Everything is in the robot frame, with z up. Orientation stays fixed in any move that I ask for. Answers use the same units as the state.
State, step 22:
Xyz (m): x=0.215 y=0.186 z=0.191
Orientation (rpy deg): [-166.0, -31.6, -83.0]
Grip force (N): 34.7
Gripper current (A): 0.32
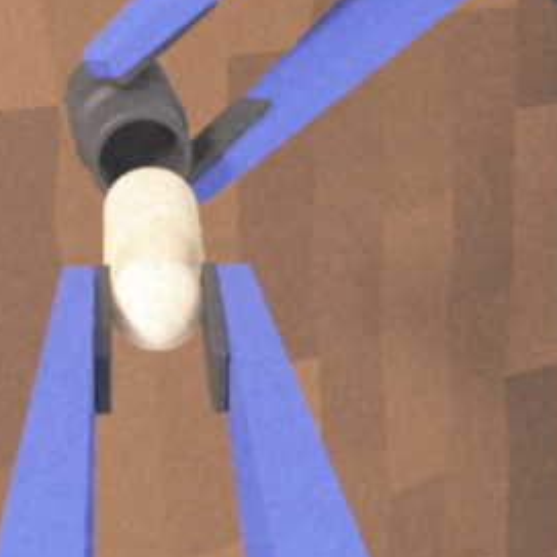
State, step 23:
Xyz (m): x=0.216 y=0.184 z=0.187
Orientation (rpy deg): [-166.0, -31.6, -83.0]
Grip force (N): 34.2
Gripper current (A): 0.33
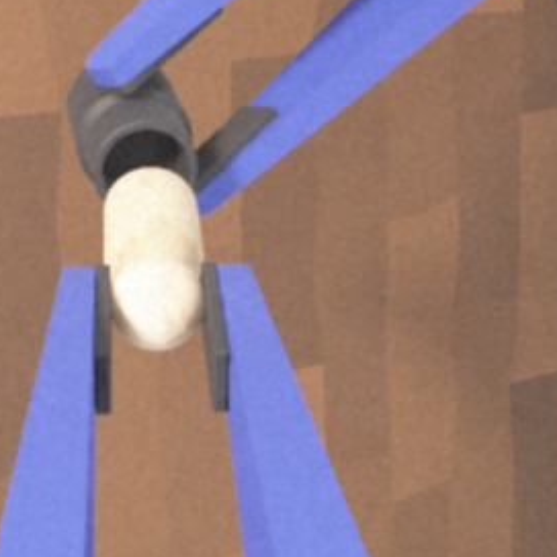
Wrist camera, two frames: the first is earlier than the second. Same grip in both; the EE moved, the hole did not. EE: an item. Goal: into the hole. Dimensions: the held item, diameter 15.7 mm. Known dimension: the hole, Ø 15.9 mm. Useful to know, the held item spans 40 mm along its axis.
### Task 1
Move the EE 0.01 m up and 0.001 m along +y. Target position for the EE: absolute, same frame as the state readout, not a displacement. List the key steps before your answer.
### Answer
Now at x=0.216 y=0.184 z=0.187
Move by x=0.000 y=0.001 z=0.010
x: 0.216 + 0.000 = 0.216
y: 0.184 + 0.001 = 0.185
z: 0.187 + 0.010 = 0.197
Answer: x=0.216 y=0.185 z=0.197

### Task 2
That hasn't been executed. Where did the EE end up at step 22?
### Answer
x=0.215 y=0.186 z=0.191
